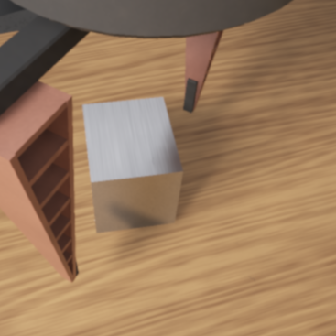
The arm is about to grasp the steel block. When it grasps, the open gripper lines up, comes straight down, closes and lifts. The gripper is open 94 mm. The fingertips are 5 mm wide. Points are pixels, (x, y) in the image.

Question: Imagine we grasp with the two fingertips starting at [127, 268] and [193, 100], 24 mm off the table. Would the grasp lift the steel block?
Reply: No.
